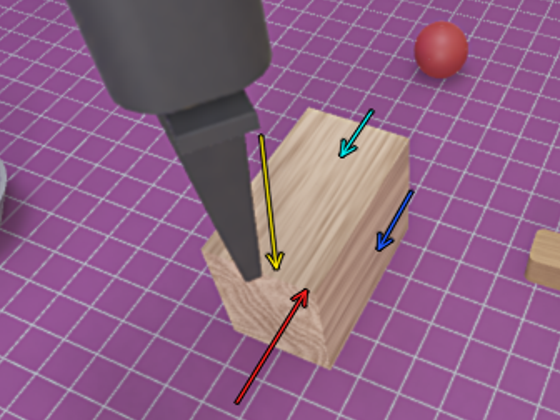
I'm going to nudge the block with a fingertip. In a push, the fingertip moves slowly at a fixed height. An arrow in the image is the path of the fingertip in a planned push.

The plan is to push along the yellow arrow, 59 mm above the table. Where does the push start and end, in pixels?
From (261, 136) to (276, 267)

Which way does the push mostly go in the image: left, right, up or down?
down

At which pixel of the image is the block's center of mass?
(319, 237)

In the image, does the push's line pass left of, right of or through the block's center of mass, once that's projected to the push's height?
Left of it

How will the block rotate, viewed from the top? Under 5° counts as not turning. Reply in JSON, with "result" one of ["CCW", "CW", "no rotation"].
{"result": "CCW"}
